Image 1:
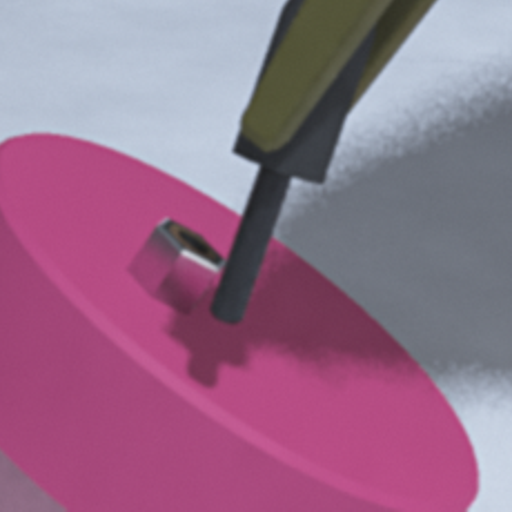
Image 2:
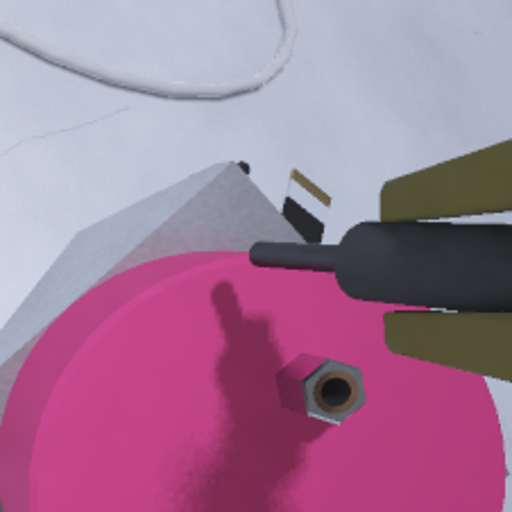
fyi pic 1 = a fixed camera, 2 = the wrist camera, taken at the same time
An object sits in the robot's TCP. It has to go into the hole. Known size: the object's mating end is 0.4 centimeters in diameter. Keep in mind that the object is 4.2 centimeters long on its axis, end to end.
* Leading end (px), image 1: (223, 320)
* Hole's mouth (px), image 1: (193, 242)
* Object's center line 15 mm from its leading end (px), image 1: (268, 192)
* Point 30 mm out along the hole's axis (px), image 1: (326, 50)
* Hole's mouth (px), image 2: (335, 392)
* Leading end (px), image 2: (256, 253)
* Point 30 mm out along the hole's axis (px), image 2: (490, 432)
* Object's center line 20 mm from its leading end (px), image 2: (379, 261)
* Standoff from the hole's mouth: 2.1 mm
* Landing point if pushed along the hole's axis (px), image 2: (248, 253)
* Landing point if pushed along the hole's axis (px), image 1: (213, 334)

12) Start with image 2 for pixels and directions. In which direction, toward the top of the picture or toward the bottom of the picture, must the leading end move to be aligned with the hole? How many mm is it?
19.5 mm down

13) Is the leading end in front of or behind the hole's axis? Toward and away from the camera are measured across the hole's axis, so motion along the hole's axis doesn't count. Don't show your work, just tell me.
In front

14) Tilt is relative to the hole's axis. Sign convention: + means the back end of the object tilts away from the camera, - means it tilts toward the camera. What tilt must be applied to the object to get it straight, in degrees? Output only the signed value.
-16.8
